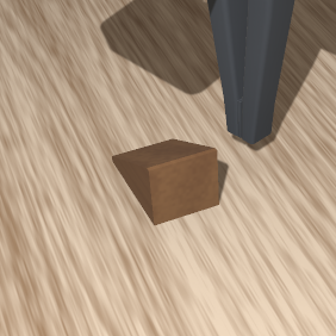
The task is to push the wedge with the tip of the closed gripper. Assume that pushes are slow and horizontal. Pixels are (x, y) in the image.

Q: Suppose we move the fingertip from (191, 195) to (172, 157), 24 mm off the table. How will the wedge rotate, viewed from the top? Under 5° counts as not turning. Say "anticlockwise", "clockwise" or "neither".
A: neither
